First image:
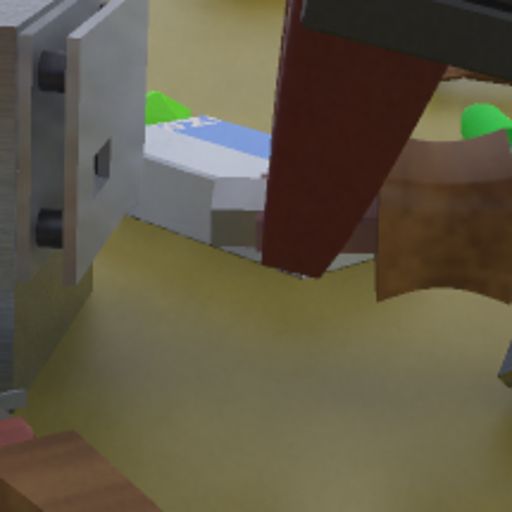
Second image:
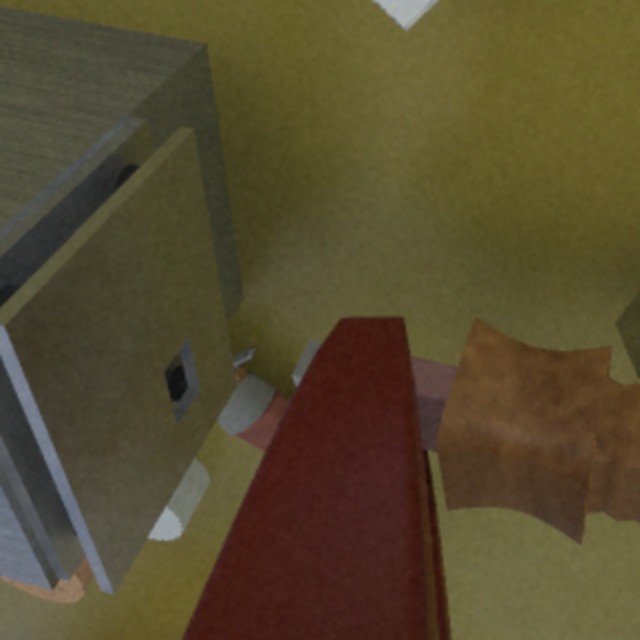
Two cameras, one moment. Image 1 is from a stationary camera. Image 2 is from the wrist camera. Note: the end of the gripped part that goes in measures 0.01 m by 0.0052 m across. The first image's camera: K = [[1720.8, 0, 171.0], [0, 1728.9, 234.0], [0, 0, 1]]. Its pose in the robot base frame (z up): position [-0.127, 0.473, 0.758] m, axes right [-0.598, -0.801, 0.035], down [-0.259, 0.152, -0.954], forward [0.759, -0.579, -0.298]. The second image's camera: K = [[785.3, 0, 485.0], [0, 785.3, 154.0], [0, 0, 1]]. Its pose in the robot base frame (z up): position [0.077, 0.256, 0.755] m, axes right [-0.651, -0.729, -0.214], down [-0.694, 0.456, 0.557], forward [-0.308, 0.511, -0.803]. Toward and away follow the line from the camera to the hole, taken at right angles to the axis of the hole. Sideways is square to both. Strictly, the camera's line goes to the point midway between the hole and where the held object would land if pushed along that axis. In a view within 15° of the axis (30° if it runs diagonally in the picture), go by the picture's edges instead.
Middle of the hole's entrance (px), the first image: [102, 167]
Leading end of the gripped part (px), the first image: [213, 211]
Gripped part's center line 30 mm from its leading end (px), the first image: [446, 213]
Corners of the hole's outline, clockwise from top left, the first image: [110, 136], [109, 178], [93, 199], [94, 156]
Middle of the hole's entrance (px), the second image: [182, 381]
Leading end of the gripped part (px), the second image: [307, 378]
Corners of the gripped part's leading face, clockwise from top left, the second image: [308, 341], [322, 381], [306, 413], [291, 375]
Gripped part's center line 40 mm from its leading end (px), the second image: [616, 450]
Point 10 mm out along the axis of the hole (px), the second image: [256, 399]
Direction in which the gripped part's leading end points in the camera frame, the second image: [-0.96, -0.15, 0.21]
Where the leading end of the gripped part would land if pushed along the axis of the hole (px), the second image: [201, 353]
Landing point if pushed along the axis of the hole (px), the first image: [101, 202]

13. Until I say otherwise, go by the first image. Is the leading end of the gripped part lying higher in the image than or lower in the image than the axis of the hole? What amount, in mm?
Lower, 5 mm

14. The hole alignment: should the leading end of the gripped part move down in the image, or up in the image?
Up

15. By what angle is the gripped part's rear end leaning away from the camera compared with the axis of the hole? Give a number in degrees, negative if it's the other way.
3

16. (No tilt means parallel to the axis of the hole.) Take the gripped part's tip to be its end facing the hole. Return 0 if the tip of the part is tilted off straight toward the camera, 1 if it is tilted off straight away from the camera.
0

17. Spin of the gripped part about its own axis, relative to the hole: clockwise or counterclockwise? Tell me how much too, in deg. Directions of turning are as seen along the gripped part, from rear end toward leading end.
Counterclockwise, 9°

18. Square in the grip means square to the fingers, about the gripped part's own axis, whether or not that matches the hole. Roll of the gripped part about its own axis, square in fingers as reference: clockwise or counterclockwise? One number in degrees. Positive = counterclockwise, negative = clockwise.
0

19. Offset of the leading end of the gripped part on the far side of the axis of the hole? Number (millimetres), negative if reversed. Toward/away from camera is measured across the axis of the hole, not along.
1

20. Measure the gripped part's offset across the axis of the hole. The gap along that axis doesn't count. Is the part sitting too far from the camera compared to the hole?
Yes

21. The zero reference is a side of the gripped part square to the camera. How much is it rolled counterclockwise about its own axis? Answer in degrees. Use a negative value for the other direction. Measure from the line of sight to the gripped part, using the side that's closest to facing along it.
25

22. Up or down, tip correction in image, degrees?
Up 4°

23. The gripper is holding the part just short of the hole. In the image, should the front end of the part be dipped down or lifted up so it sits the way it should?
up
